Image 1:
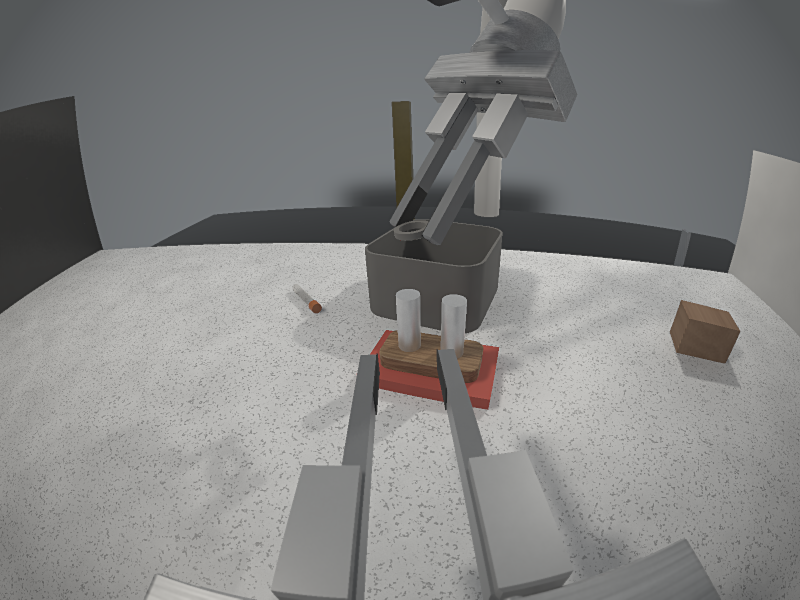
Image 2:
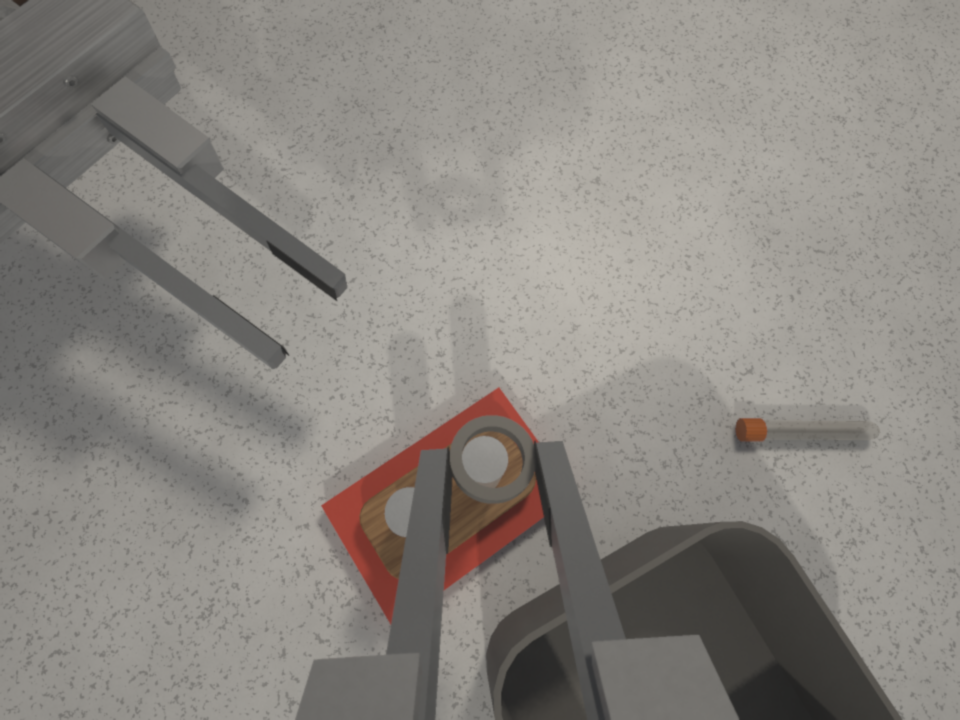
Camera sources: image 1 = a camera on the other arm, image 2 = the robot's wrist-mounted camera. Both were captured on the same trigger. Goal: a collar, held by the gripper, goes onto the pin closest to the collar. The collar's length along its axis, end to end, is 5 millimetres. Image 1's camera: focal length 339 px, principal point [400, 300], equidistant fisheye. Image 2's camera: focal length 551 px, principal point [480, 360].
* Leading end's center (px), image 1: [413, 233]
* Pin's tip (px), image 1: [407, 294]
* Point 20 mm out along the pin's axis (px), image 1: [407, 269]
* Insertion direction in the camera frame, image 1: [0.04, 0.87, 0.48]
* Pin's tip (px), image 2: [484, 459]
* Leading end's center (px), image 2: [491, 460]
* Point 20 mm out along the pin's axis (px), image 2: [486, 451]
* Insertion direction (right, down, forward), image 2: [-0.03, 0.32, 0.95]
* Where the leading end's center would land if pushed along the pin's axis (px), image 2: [486, 477]
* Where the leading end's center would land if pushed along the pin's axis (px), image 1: [415, 291]
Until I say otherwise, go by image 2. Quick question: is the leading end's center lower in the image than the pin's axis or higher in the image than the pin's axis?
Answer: Lower
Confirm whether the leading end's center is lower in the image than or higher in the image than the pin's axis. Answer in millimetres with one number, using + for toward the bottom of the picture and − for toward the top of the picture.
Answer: 7.1
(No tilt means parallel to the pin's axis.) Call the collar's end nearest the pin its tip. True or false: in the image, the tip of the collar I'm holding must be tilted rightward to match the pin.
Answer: True
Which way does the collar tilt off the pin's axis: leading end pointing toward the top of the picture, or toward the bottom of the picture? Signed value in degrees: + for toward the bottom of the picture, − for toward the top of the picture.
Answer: 8
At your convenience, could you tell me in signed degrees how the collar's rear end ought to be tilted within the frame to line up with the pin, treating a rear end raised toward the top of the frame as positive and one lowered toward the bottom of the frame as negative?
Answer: -8°
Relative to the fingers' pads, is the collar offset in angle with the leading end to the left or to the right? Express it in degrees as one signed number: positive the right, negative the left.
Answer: -7
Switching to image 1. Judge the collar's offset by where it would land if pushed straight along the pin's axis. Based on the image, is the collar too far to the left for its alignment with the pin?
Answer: No
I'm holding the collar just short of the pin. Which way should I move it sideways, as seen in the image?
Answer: Left.
